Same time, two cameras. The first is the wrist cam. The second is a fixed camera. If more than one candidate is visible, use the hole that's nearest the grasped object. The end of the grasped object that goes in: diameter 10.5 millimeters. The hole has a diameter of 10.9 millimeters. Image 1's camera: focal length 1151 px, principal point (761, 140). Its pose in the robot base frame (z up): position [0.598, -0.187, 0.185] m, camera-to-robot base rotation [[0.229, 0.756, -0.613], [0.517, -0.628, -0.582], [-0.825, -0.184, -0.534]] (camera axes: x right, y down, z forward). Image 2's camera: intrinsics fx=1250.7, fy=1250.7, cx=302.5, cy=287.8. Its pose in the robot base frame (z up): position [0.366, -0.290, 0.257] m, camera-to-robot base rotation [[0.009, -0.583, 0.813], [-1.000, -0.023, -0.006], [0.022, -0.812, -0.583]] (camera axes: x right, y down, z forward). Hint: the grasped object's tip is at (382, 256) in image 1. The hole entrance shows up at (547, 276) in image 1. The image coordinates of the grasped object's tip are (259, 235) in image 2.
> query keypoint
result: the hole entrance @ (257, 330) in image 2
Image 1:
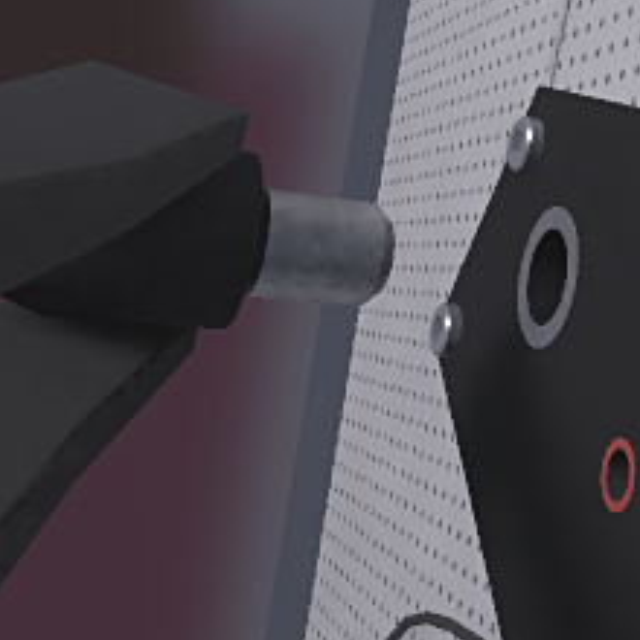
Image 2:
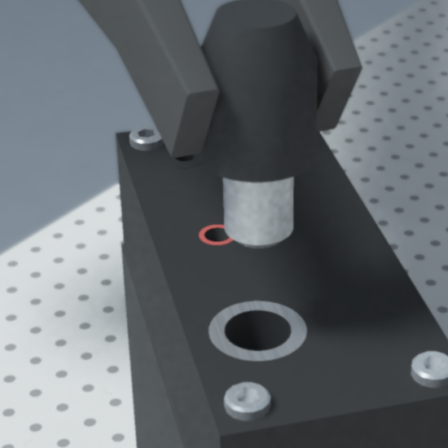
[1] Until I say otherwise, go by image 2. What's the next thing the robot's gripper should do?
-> It's lined up and straight, so push it straight in.
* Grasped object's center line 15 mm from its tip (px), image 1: (227, 238)
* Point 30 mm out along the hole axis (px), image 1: (262, 239)
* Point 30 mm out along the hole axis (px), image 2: (258, 169)
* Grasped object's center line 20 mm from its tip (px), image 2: (257, 117)
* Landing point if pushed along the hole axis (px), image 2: (258, 330)
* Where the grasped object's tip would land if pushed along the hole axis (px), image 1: (546, 277)
